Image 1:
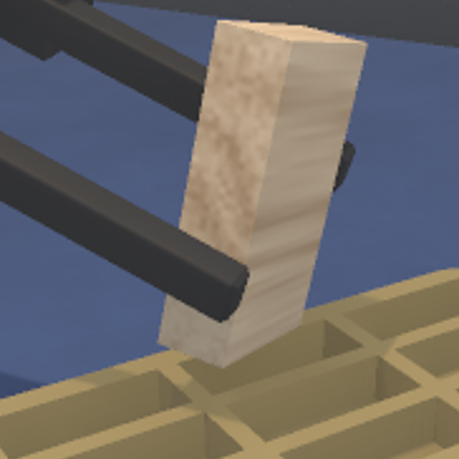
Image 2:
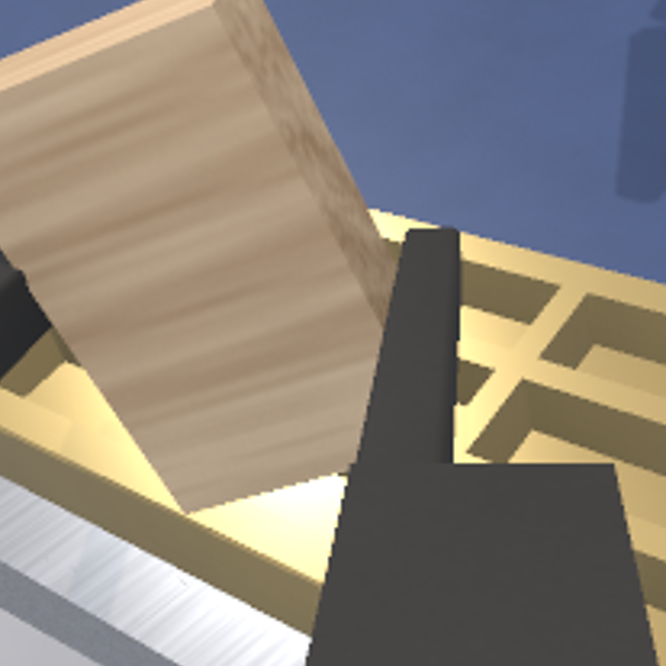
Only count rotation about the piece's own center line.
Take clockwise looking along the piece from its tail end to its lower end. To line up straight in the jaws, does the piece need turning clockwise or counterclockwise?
counterclockwise
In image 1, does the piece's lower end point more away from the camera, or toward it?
away
